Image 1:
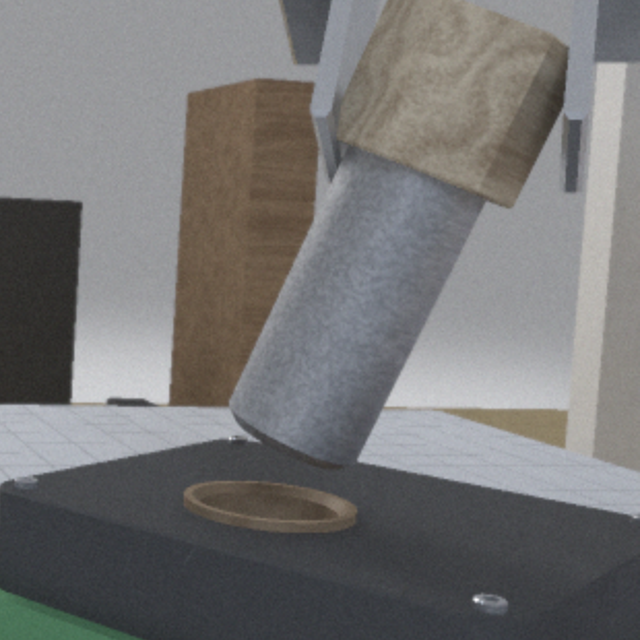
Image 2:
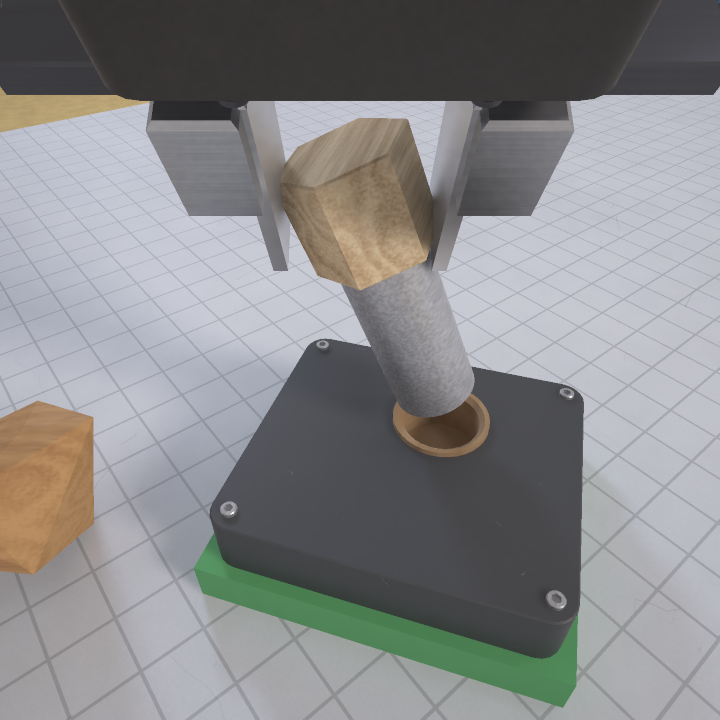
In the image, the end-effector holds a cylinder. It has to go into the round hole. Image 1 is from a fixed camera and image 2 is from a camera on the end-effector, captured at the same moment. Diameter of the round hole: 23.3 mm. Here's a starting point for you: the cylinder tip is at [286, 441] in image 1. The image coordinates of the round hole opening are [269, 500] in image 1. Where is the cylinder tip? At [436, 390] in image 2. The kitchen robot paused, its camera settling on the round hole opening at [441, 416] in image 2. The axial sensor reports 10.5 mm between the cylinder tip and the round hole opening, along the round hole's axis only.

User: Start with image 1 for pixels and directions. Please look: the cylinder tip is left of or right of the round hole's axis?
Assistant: right
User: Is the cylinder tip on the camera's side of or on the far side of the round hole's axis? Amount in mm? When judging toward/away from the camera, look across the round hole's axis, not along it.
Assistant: camera's side, 0.3 mm
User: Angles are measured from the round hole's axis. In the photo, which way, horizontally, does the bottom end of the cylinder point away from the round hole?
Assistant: Left
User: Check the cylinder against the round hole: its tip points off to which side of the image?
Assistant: Left
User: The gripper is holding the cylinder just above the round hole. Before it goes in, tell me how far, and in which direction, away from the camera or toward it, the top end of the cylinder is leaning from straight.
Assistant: 3.3 degrees, toward the camera
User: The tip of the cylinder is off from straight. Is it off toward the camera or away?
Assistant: away
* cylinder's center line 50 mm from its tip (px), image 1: [417, 171]
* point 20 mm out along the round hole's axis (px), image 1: [276, 385]
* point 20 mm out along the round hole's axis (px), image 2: [447, 365]
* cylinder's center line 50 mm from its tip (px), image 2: [378, 249]
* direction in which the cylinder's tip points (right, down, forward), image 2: [0.35, 0.70, 0.62]
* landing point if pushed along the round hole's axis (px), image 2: [433, 416]
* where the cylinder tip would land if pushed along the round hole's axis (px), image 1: [282, 502]
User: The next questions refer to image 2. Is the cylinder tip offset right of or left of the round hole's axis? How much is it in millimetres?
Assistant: left, 2.2 mm
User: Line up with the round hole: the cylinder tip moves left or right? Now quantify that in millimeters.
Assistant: right, 2.2 mm
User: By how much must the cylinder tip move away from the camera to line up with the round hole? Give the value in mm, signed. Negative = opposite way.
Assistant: 0.6
